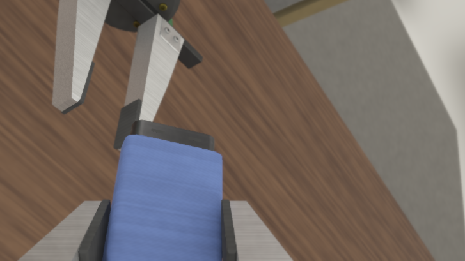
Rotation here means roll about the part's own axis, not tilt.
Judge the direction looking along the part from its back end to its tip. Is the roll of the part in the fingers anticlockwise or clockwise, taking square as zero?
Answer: Clockwise

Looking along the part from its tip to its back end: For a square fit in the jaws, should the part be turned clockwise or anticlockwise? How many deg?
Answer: Clockwise, 20°
